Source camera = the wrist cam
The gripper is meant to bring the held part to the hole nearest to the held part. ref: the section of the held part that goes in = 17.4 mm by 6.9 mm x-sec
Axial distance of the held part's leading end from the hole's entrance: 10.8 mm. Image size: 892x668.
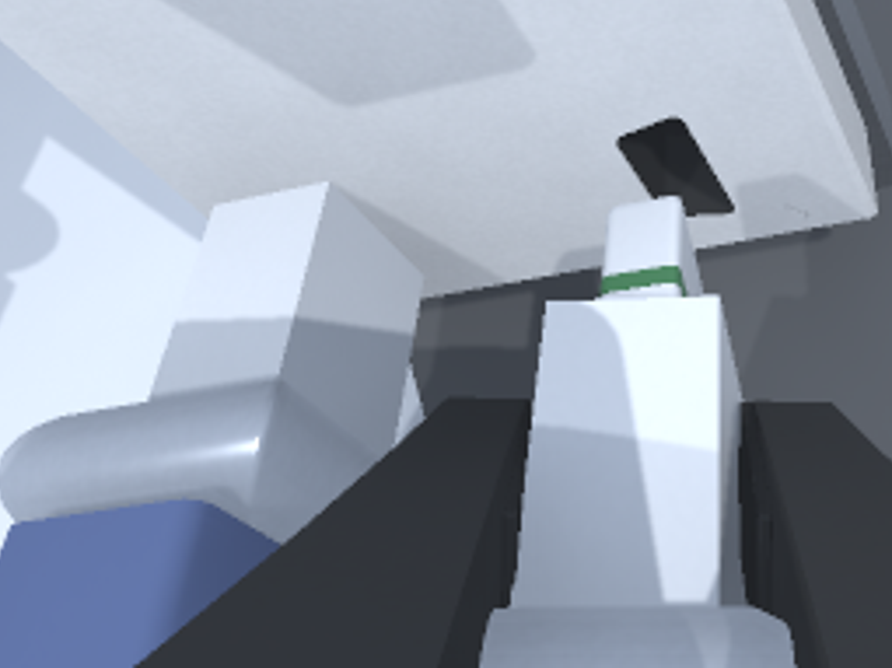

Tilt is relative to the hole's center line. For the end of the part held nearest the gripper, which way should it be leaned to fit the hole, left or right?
right

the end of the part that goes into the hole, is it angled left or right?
right

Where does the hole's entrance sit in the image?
(674, 173)

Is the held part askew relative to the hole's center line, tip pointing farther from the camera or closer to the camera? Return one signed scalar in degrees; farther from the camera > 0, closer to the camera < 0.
-1

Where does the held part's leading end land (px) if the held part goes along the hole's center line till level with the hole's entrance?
(658, 143)

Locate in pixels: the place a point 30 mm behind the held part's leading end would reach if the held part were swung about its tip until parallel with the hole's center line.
(650, 639)

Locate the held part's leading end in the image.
(656, 246)

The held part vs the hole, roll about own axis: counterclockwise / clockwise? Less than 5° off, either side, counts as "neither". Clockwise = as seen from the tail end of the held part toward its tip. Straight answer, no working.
Clockwise

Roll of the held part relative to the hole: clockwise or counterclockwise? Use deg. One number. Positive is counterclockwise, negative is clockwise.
-12

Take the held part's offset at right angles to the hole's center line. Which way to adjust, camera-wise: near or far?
Far.

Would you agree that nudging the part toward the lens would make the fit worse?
Yes
